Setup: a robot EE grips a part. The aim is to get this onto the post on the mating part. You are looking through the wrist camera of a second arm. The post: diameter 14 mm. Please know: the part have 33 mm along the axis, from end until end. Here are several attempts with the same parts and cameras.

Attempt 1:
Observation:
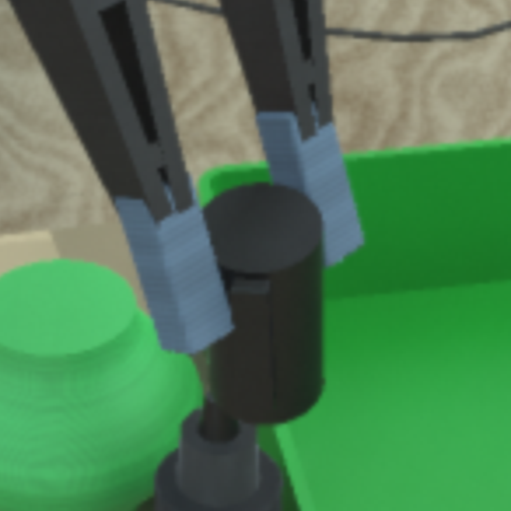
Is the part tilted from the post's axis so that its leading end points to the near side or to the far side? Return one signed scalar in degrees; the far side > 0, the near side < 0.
+11

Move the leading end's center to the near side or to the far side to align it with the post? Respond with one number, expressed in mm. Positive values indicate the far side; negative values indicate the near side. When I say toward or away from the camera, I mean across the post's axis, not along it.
+7.1

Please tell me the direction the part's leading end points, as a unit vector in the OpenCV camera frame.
[0.10, 0.65, 0.75]

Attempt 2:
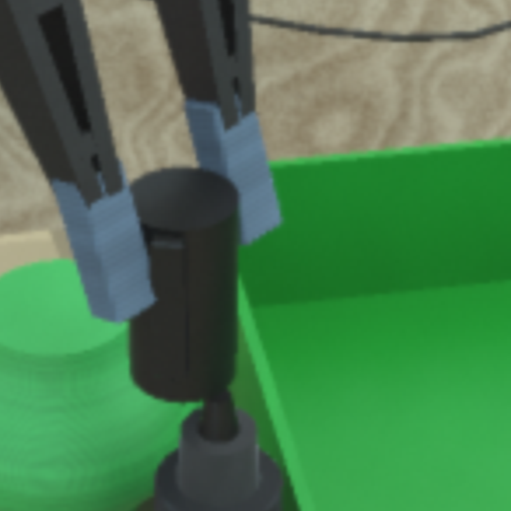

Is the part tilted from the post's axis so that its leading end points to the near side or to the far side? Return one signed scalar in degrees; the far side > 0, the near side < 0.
0

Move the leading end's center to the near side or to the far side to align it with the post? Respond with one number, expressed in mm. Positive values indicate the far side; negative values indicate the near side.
-6.3

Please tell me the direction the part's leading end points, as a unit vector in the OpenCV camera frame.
[0.03, 0.78, 0.62]

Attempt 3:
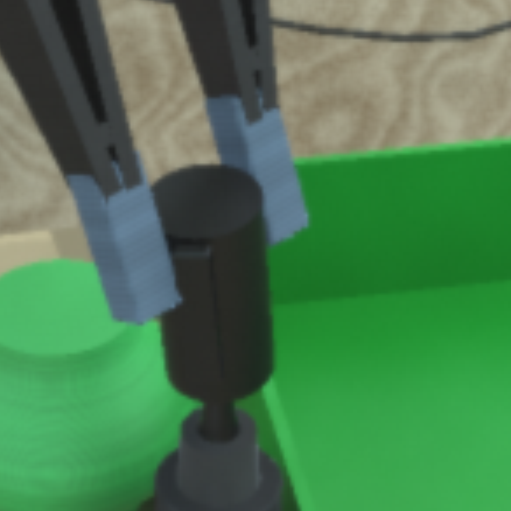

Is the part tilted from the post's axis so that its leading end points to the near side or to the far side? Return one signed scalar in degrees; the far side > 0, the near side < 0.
+5

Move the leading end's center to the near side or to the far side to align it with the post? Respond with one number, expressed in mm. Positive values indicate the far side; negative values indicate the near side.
-1.9

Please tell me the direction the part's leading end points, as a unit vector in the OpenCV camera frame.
[0.12, 0.72, 0.68]

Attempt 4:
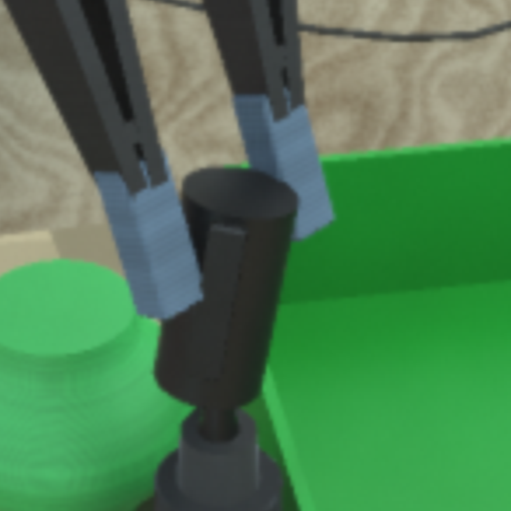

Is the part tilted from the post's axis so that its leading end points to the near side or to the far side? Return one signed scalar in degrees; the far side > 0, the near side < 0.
-7

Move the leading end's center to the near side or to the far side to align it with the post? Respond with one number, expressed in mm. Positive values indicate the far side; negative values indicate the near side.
-0.1

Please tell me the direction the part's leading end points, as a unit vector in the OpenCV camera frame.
[-0.12, 0.85, 0.52]

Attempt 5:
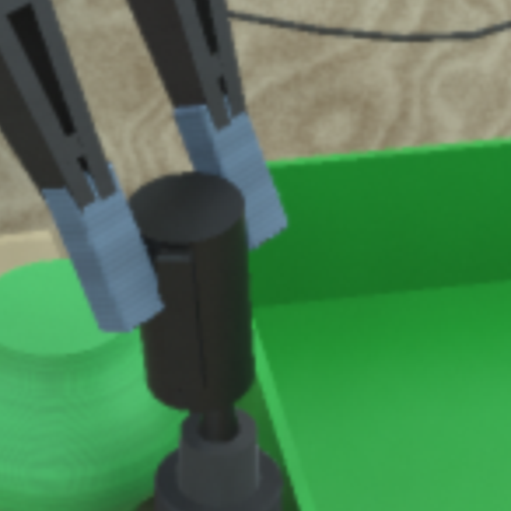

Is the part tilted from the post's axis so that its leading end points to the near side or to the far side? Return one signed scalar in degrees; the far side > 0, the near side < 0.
+3

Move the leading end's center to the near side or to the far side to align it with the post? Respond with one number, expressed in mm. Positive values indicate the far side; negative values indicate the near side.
-1.2

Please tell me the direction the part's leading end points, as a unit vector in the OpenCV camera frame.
[0.10, 0.75, 0.65]

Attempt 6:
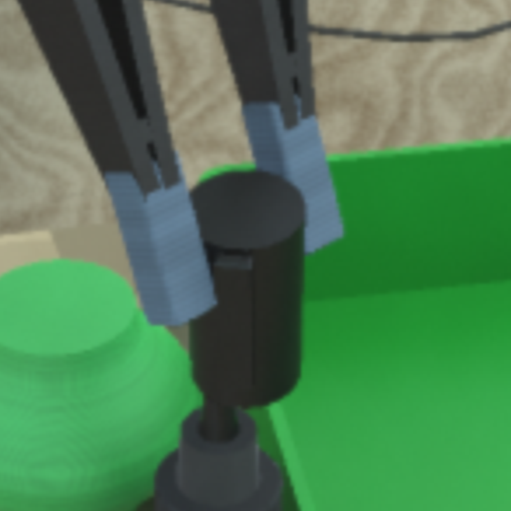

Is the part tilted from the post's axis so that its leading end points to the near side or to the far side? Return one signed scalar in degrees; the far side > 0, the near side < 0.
+7

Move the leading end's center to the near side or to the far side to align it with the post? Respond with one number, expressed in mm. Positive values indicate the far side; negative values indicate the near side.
-0.6

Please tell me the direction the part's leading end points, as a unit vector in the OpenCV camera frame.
[0.06, 0.70, 0.72]

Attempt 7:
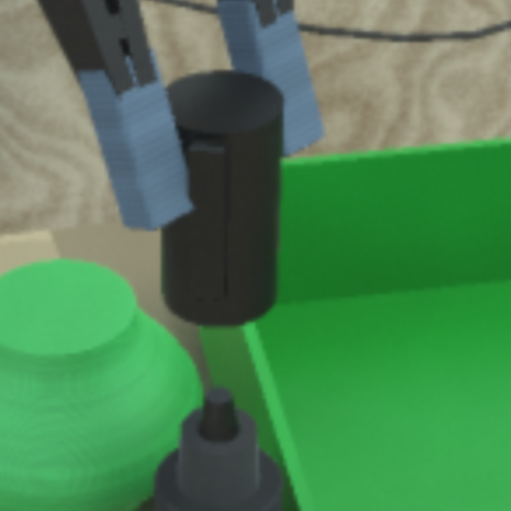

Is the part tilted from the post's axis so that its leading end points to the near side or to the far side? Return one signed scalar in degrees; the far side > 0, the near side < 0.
0

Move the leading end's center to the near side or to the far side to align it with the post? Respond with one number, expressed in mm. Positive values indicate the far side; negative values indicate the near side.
0.0

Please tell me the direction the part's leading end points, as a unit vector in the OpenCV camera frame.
[0.03, 0.78, 0.62]

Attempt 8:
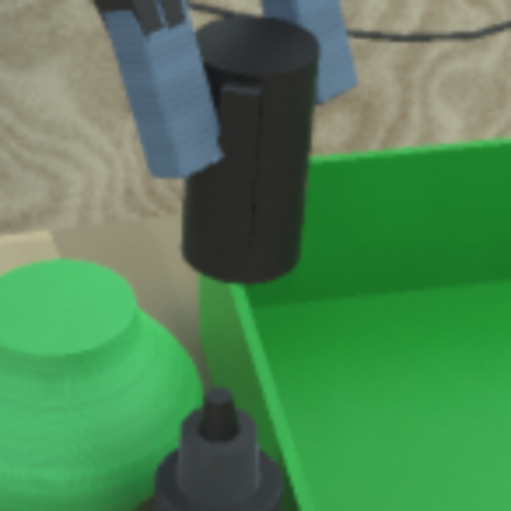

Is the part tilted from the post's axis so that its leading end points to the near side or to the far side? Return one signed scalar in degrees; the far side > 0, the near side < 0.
-1

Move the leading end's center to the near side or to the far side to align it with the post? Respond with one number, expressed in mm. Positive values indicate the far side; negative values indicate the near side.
+2.8

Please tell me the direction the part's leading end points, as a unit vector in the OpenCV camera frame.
[-0.01, 0.79, 0.61]
